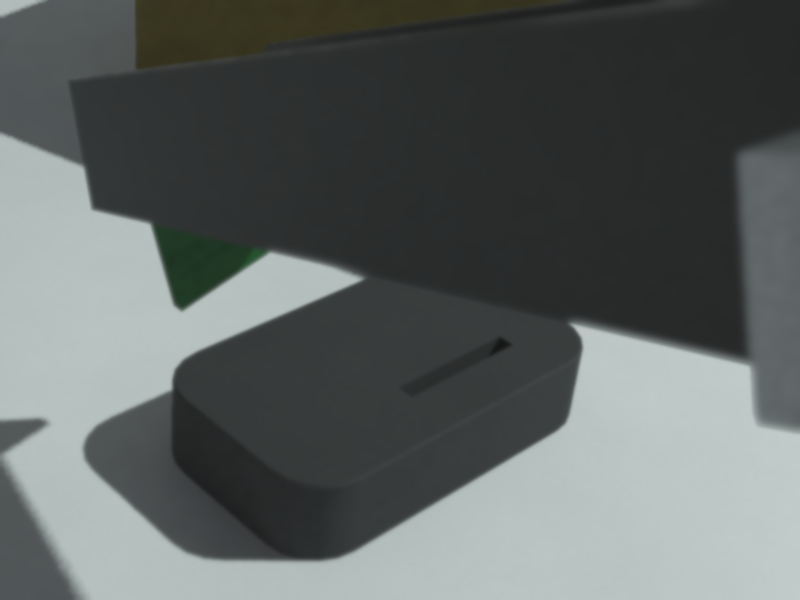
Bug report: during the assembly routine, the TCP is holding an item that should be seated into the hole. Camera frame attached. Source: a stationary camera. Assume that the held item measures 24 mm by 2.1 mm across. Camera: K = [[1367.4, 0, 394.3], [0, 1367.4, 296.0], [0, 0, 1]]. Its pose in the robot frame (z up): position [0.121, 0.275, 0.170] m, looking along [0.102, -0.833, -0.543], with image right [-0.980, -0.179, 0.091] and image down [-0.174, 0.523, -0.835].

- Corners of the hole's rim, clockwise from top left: (398, 387), (499, 336), (513, 344), (411, 397)
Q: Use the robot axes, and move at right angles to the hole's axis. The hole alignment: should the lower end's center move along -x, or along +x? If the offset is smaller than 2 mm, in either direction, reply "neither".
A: -x
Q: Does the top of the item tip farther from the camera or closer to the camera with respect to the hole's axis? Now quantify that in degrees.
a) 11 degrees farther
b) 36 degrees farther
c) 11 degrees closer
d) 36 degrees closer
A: c
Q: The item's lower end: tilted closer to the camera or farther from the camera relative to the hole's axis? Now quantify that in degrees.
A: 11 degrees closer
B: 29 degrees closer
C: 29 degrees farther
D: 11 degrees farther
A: D
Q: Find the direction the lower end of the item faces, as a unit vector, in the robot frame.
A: [-0.14, -0.21, -0.97]
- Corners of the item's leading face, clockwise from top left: (173, 306), (293, 226), (301, 232), (182, 312)
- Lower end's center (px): (239, 268)
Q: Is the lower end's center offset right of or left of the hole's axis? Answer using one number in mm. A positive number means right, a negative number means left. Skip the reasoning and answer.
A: -37
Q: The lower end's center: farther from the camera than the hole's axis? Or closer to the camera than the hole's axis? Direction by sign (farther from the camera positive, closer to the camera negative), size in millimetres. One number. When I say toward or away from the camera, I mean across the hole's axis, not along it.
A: -11
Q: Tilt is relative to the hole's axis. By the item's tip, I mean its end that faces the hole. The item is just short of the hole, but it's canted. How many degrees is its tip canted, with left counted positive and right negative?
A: -10°
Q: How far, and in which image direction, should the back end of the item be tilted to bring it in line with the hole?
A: 10° to the right
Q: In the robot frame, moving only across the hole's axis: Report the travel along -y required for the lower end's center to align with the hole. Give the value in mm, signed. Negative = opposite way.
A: 16
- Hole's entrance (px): (457, 365)
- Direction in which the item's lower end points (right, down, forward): [0.09, 0.72, 0.69]
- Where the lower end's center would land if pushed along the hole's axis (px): (235, 384)
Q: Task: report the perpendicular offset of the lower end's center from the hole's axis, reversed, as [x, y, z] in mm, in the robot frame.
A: [-34.6, -16.3, 0.0]
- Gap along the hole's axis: 22 mm
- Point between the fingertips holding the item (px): (193, 119)
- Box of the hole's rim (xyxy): [398, 336, 513, 397]
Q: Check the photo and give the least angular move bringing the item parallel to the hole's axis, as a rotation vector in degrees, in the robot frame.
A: [12, -8, 0]
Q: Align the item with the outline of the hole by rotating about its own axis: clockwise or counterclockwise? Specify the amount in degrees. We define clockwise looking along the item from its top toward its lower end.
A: 0 degrees
